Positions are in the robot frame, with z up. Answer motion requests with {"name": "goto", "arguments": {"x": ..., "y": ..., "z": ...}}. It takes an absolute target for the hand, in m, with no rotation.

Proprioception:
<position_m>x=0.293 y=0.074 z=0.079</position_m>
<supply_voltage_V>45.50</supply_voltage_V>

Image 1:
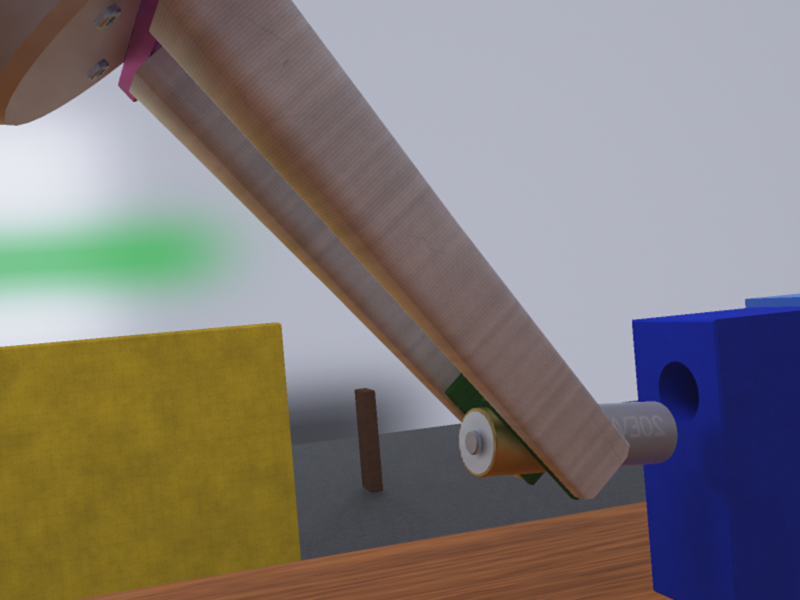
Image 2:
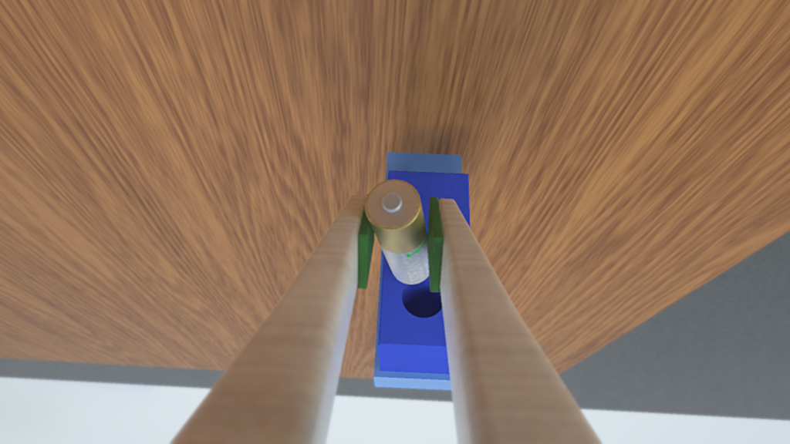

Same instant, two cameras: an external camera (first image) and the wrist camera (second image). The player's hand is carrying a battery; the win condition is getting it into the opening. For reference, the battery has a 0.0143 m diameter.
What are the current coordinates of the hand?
x=0.293 y=0.074 z=0.079

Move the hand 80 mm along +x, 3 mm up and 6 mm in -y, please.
{"name": "goto", "arguments": {"x": 0.373, "y": 0.068, "z": 0.082}}
